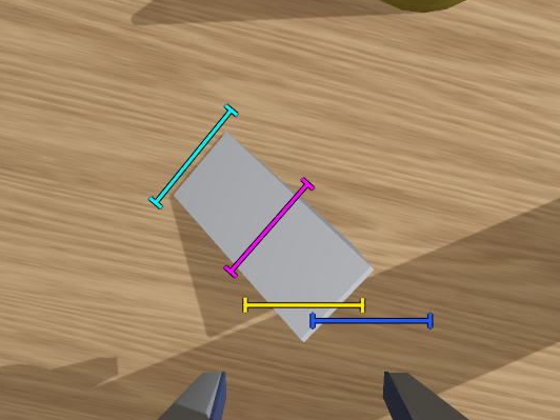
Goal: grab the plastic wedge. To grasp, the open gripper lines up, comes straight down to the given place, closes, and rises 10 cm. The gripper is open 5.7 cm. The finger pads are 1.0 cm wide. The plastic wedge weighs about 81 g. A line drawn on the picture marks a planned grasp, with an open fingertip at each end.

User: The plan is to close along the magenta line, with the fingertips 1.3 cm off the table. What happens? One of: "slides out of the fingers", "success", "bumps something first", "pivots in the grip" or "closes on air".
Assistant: success
